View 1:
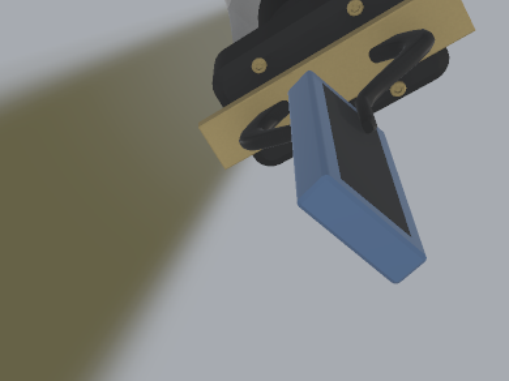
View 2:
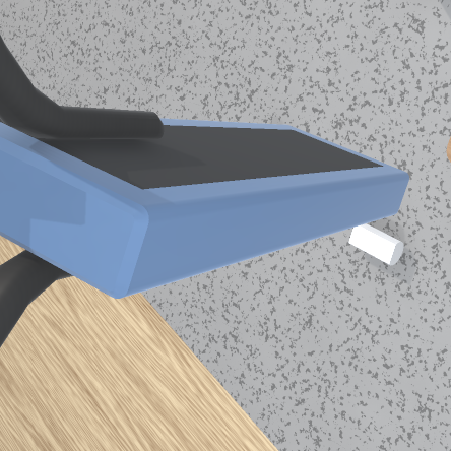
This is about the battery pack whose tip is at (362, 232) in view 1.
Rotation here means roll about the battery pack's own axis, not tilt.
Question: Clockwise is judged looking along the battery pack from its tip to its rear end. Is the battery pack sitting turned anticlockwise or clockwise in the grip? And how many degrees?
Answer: Anticlockwise, 18°

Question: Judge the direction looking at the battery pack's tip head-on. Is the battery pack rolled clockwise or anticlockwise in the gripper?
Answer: Anticlockwise
